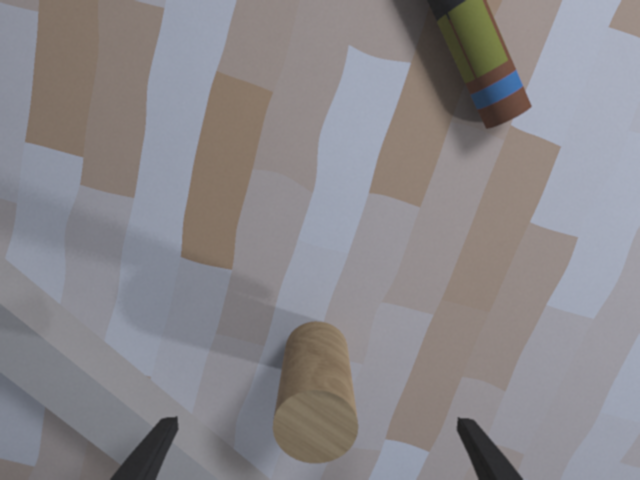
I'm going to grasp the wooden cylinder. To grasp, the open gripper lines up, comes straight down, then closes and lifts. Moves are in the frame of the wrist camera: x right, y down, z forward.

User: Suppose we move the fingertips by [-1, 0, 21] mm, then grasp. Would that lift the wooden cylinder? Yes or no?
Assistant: Yes

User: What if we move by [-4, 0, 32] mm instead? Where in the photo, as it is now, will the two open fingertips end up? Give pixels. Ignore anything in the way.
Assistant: [196, 385] and [419, 386]
